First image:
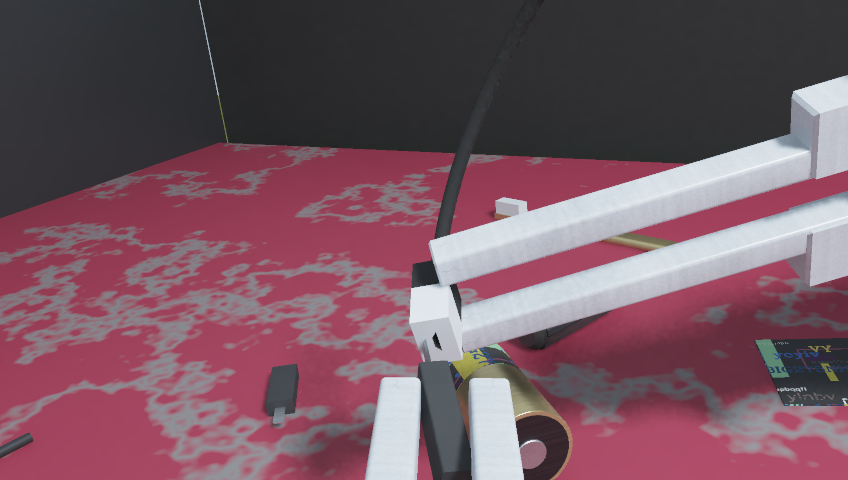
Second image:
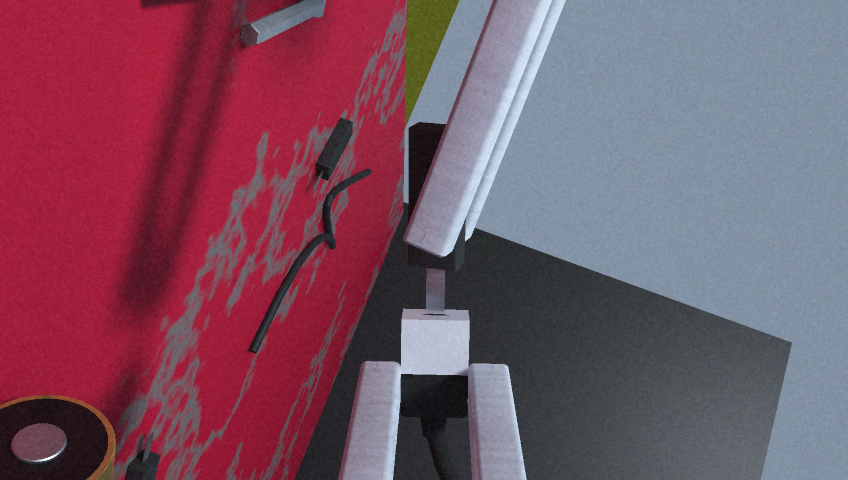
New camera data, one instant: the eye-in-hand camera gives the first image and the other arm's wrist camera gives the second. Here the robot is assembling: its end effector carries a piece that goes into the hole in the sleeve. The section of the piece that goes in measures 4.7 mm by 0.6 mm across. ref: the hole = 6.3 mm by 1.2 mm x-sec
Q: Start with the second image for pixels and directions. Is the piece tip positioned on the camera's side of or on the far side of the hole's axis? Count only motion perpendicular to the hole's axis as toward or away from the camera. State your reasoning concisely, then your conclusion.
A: The second image: tip at [435, 309], hole at [435, 314]
The first image: tip at [424, 345], hole at [436, 341]
Let g be the gap along the axis, d the offset away from the second image's camera, and s the offset to the right in the second image
s ≈ -0.1 mm
In the second image it looks 1.1 mm out along the axis: 0.97 g + 0.25 d = 1.1
In the first image it looks -3.2 mm across the axis (right is positive): -0.97 d - 0.25 s = -3.2
Solving: g = 0.3 mm, d = 3.3 mm
=> far side
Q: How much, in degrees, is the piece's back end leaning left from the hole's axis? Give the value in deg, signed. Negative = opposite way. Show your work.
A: Tip at [435, 309]
30 mm back along its center line: [437, 190]
If it were straight, that would be at [437, 185]
The difference has a component of 0.1 px right
At about 4.32 px/mm, that's 0.1 / 4.32 = 0.0 mm
Its back end leans asin(0.0 / 30) = 0° that way
=> 0
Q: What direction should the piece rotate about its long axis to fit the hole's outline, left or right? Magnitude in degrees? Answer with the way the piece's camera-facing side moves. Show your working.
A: Across its tip, its midline runs from [426, 308] to [444, 311]
Matched to the hole, that would run from [426, 309] to [444, 309]
So it's rolled about 18° left
=> right, 18 degrees
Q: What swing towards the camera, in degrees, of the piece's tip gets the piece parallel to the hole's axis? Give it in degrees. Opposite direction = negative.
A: 11
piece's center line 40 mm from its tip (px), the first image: [453, 472]
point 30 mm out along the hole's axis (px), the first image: [434, 438]
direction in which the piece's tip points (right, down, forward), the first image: [-0.16, -0.58, 0.80]
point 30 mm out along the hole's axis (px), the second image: [438, 188]
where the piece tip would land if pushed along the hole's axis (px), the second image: [435, 311]
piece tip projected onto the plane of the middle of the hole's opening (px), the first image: [424, 344]
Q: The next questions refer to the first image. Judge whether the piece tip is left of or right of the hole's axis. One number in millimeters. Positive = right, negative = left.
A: -3.1
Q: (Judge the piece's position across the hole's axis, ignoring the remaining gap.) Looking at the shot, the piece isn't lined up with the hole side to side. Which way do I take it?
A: Right
